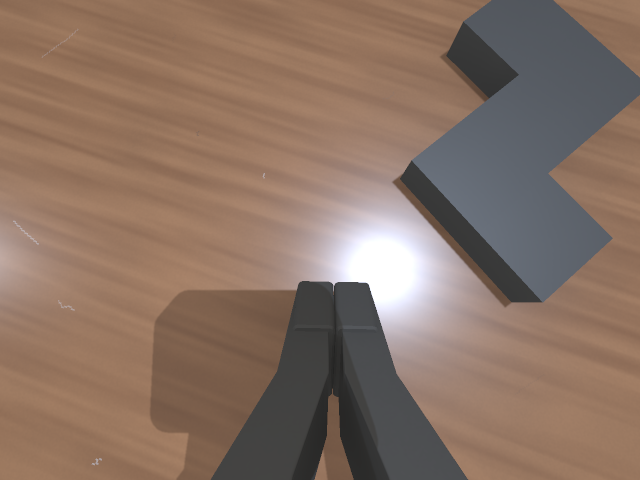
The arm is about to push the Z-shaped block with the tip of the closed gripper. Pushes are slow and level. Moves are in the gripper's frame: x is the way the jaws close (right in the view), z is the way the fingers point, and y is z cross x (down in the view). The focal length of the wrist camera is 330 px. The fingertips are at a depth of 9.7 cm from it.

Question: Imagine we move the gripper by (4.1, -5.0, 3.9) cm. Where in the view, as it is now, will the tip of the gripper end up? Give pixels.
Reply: (461, 118)

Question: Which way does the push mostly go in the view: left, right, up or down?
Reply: up

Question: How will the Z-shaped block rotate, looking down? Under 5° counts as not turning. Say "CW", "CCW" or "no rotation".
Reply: CW

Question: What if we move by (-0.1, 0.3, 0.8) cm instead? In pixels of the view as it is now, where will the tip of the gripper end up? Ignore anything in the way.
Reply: (330, 306)

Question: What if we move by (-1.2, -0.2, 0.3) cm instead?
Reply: (292, 300)

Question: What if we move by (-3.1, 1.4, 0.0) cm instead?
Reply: (231, 349)
